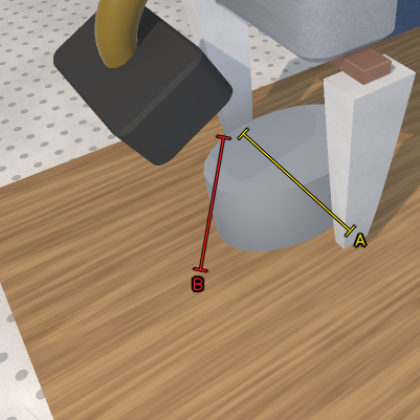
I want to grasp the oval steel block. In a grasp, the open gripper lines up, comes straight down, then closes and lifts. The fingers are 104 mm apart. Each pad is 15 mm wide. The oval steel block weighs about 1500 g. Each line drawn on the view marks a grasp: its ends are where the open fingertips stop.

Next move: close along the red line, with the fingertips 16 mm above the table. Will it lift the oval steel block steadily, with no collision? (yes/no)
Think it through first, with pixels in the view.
Open fingertips: (223, 137) and (200, 269)
Way in: clear.
The fingers overlap it by 26 mm from their tips.
They meet a corner or a slope.
That's too steep for friction to hold.
Answer: no
